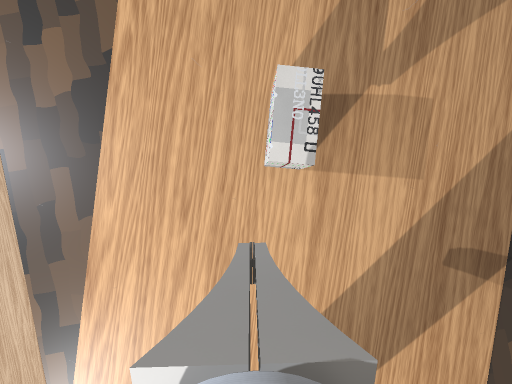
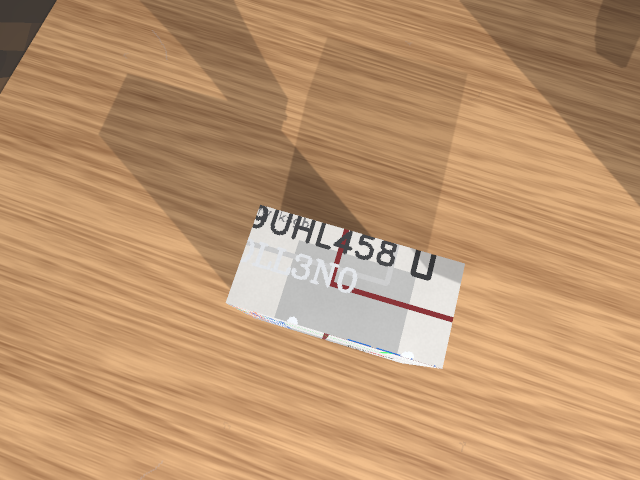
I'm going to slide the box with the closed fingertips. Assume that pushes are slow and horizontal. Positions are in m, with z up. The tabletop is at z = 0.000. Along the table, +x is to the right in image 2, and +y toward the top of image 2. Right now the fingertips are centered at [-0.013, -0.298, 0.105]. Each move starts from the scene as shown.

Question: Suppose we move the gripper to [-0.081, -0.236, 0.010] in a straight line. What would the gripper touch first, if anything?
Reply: The box

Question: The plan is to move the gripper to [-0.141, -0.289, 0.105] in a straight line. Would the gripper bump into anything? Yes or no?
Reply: No

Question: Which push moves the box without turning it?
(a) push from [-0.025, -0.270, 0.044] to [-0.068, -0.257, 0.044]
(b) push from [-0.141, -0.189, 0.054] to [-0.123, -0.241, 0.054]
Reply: (a)
